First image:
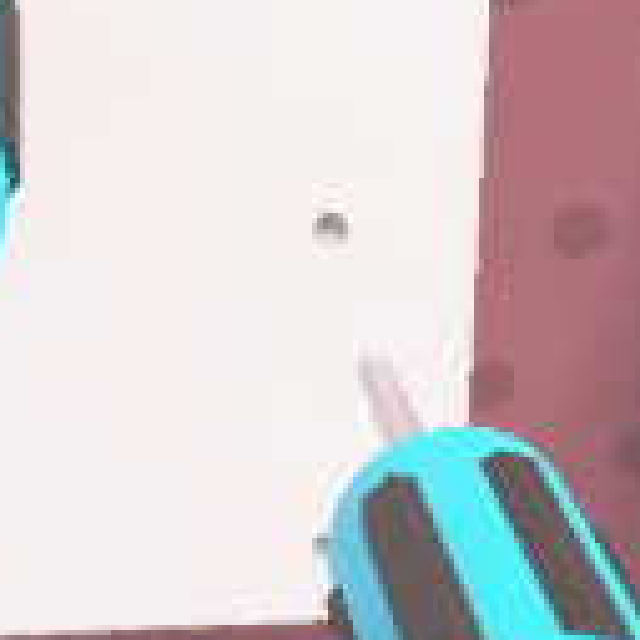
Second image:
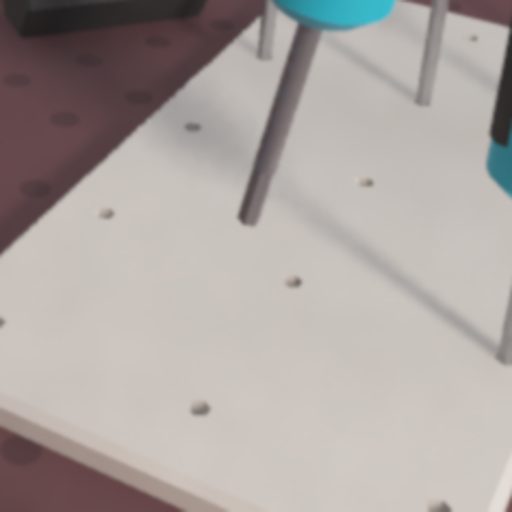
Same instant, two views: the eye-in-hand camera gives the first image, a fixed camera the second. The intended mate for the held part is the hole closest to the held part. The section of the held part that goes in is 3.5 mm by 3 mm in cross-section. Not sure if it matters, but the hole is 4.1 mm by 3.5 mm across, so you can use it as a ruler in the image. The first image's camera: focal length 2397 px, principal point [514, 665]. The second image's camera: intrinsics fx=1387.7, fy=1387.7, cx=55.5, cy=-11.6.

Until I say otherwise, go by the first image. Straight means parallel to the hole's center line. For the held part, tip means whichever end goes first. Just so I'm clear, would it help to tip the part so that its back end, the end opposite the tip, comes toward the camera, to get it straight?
No

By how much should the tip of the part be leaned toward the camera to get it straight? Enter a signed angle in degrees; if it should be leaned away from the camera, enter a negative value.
9°

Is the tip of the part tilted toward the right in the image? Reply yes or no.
no

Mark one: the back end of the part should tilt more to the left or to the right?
left

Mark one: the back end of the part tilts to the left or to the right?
right

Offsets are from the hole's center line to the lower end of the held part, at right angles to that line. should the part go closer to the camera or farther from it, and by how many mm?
farther from the camera, 4.4 mm

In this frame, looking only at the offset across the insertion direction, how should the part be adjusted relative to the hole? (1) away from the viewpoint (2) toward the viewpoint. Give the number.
1
